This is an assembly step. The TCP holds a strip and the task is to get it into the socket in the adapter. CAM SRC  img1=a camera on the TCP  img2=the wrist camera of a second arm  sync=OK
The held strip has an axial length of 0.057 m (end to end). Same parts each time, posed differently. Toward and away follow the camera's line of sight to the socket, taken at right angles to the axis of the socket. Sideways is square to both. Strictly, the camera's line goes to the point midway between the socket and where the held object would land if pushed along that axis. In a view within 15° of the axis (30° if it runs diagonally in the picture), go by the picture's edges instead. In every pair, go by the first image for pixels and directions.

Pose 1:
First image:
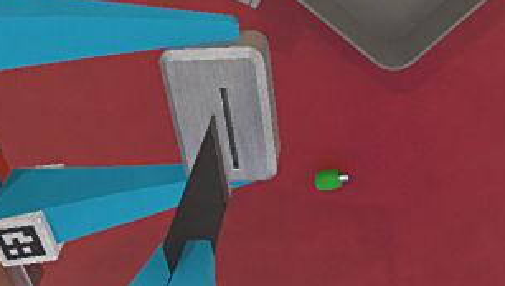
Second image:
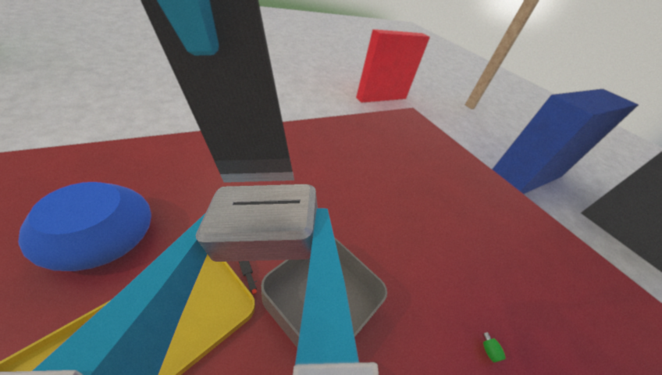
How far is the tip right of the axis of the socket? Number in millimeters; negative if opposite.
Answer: 0
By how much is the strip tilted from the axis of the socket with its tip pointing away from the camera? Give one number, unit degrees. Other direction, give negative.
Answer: 0
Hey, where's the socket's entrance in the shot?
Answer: (229,130)
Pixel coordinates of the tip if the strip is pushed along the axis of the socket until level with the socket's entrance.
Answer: (229,130)

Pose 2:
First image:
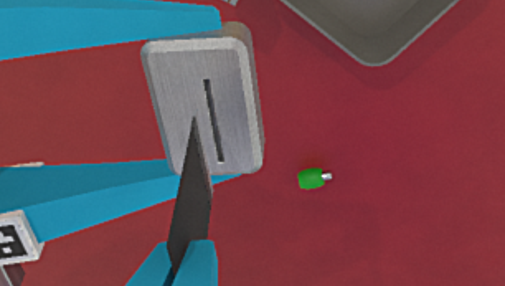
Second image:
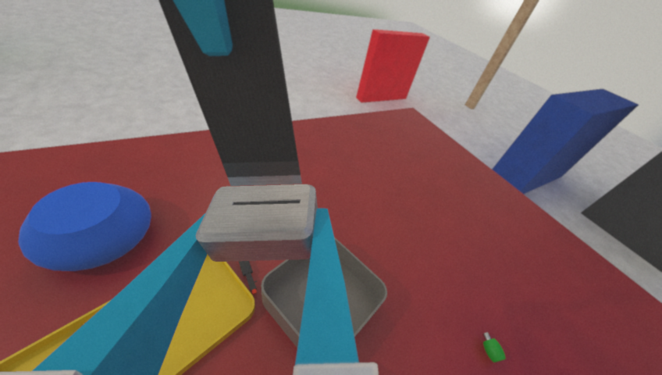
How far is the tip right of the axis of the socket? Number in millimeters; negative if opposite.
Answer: 0
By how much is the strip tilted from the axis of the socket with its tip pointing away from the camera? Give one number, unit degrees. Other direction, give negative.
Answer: 2
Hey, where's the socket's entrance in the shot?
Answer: (213,123)
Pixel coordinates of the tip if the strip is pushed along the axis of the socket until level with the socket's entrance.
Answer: (209,132)

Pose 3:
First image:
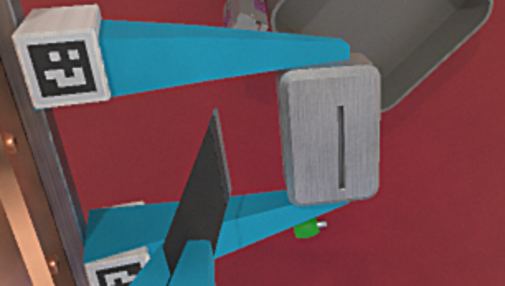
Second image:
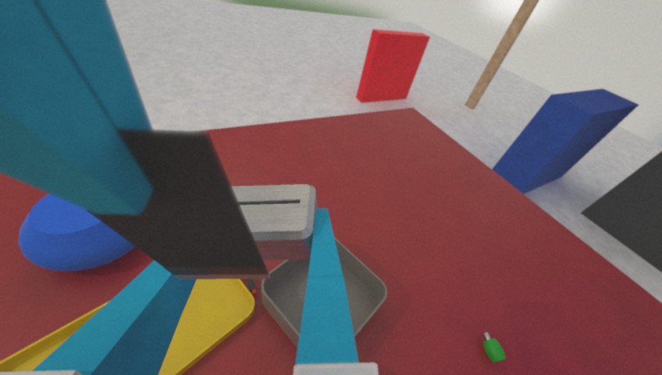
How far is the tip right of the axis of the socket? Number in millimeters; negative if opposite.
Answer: -34
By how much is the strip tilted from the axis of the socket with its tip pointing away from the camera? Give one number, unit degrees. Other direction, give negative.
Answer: -5
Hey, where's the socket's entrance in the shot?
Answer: (341,149)
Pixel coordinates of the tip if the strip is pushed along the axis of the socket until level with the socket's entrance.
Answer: (223,145)

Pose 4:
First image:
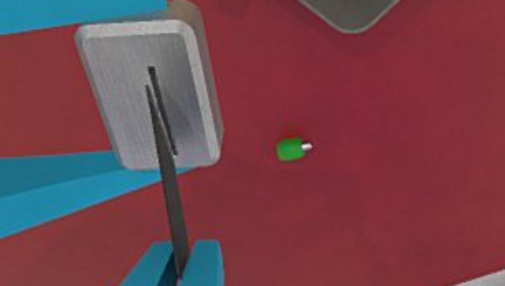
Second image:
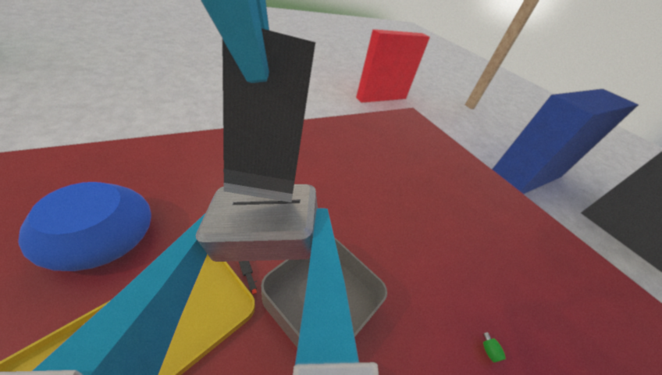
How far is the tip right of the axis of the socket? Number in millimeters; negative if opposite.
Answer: -1
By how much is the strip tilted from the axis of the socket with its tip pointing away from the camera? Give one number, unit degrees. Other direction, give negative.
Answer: -7
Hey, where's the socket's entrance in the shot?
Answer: (162,114)
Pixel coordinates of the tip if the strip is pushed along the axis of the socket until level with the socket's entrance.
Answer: (160,106)

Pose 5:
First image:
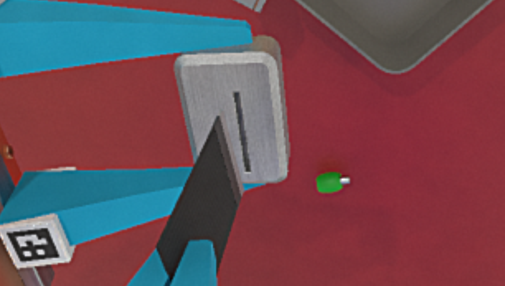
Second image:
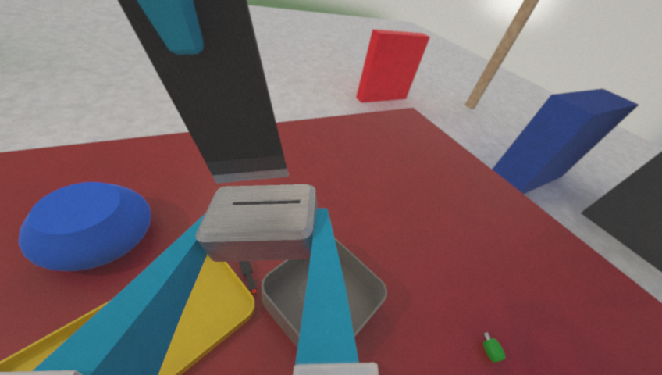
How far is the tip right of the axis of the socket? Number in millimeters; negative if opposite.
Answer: -1
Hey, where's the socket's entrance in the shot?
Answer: (242,134)
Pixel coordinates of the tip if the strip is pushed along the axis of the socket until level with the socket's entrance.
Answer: (238,129)
